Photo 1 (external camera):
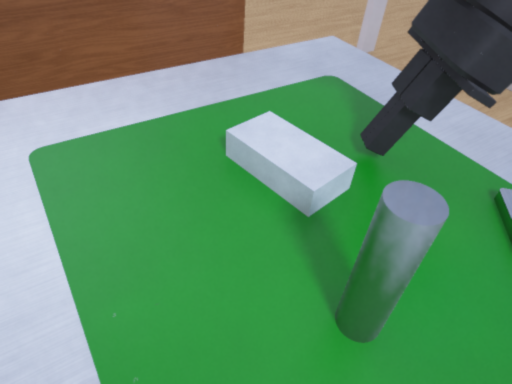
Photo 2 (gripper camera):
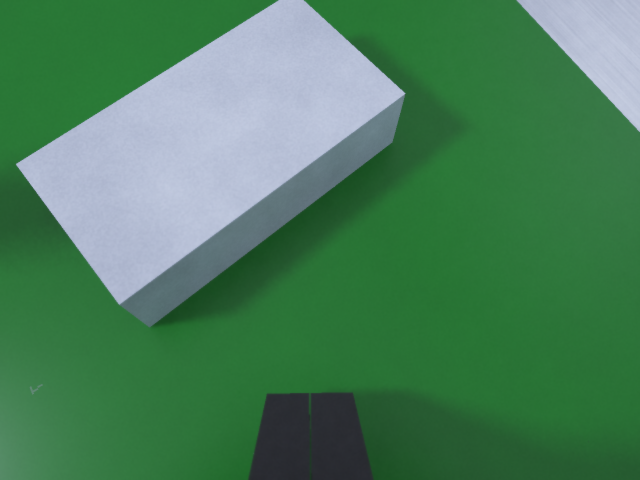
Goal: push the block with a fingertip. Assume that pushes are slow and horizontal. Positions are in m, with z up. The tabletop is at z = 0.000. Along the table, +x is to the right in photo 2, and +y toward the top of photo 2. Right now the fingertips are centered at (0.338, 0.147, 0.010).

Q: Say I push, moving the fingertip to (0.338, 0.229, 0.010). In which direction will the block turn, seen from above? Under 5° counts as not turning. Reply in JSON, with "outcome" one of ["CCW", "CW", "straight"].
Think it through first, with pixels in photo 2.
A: The push goes from (310, 428) to (311, 152).
In photo 2, it goes mostly up.
The center of mass is at (224, 152). Projected to the push's height, it's at (226, 157).
The push's line passes right of the center of mass.
Pushing up, right of the center of mass, turns it counterclockwise.
Answer: {"outcome": "CCW"}
